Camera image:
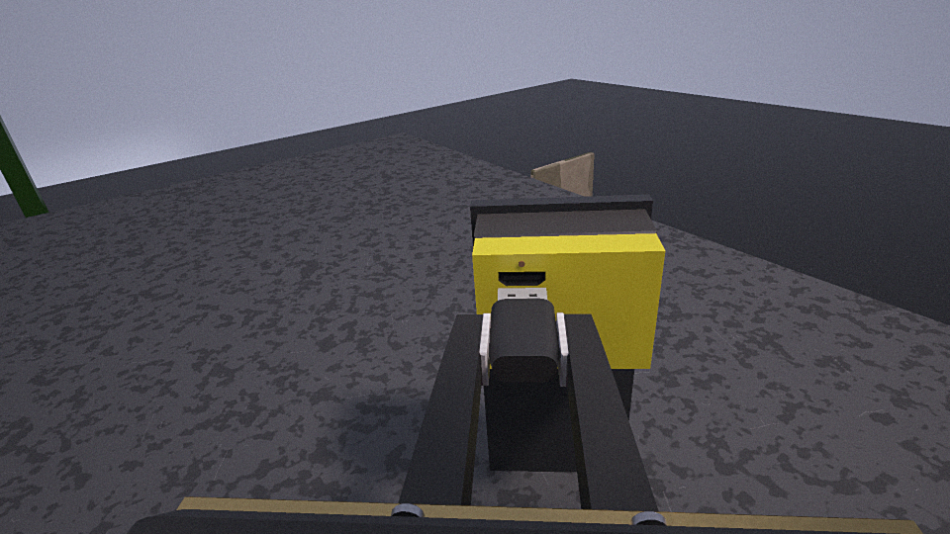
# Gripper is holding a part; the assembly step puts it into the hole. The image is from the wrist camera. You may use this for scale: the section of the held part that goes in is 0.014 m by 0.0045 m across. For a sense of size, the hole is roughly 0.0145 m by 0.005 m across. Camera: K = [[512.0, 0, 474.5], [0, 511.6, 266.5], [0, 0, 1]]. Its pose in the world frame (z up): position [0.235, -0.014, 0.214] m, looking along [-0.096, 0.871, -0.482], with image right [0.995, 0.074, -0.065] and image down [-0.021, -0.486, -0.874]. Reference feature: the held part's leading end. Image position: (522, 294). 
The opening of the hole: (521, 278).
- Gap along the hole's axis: 7.4 mm
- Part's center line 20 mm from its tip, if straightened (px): (522, 334)
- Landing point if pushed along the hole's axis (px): (521, 281)
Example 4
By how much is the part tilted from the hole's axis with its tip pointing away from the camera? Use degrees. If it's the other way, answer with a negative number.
0
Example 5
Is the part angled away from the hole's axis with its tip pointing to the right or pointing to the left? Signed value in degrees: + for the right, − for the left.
-1
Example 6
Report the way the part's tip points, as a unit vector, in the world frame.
[-0.01, 1.00, 0.00]
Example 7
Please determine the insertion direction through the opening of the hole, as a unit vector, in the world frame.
[0.00, 1.00, 0.00]
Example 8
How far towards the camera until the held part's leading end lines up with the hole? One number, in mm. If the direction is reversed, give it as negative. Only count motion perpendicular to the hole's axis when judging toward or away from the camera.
0.9
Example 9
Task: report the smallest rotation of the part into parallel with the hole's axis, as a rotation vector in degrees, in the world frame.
[0, 0, -1]
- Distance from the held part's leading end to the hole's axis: 0.9 mm
